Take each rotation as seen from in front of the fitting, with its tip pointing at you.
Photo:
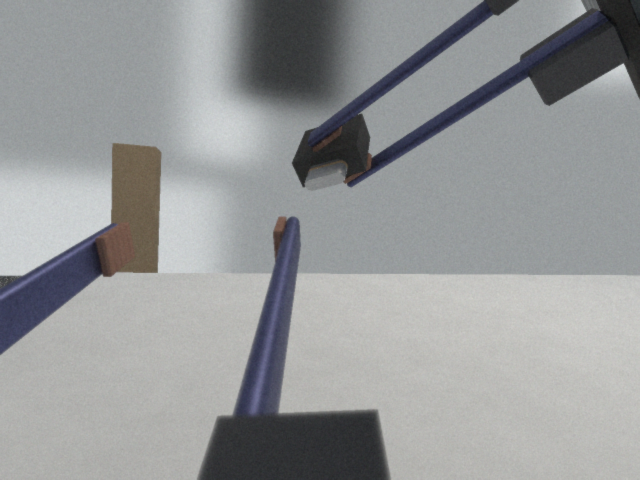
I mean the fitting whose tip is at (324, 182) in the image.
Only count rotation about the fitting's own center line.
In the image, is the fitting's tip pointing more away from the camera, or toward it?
toward
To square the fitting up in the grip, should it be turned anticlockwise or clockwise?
anticlockwise
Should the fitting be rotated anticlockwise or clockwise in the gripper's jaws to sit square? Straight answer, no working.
anticlockwise
